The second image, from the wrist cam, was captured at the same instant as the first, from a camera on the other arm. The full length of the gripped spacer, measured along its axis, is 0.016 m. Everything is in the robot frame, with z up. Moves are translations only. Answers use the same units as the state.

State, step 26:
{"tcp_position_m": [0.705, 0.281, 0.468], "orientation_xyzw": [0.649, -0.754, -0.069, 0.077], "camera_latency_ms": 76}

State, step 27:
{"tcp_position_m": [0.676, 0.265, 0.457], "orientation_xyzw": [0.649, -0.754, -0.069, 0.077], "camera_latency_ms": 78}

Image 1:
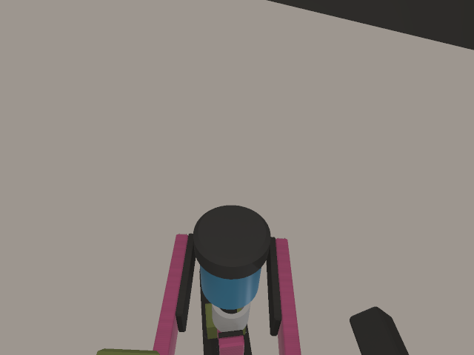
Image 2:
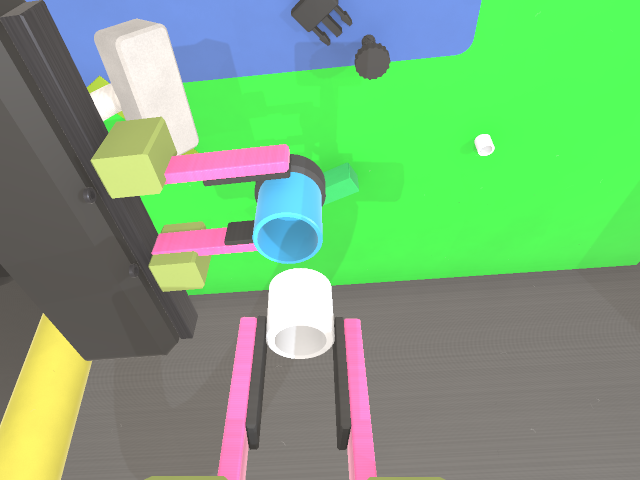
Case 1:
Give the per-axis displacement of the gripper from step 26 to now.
[-0.029, -0.016, -0.011]
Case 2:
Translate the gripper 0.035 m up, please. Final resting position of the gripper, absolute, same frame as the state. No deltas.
[0.676, 0.265, 0.492]
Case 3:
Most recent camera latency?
78 ms
